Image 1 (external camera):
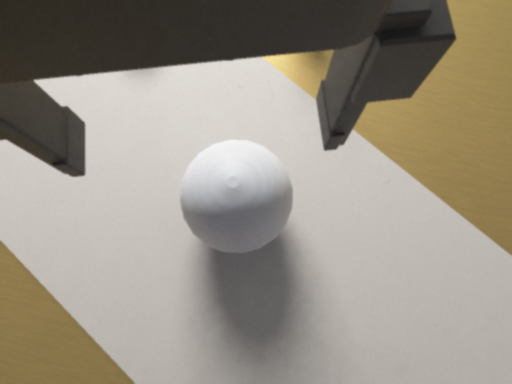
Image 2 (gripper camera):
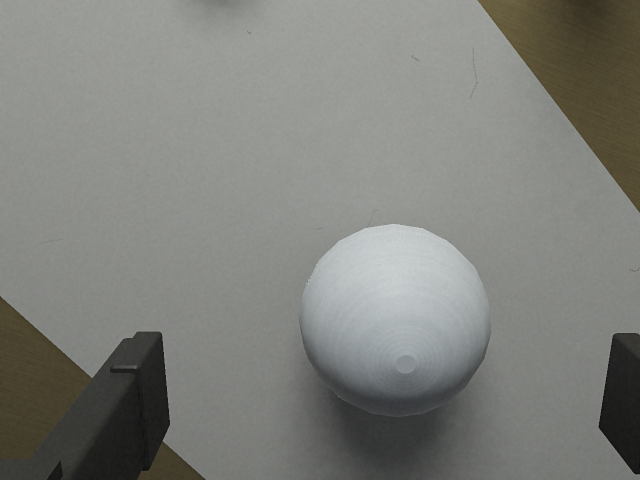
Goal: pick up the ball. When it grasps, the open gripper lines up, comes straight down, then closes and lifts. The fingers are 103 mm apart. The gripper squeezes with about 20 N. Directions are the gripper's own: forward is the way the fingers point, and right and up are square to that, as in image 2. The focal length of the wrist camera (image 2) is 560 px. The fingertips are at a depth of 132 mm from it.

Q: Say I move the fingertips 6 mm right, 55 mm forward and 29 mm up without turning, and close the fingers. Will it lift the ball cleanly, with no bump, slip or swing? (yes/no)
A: no

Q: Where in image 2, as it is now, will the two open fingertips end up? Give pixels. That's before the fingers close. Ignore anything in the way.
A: [226, 208] and [554, 208]
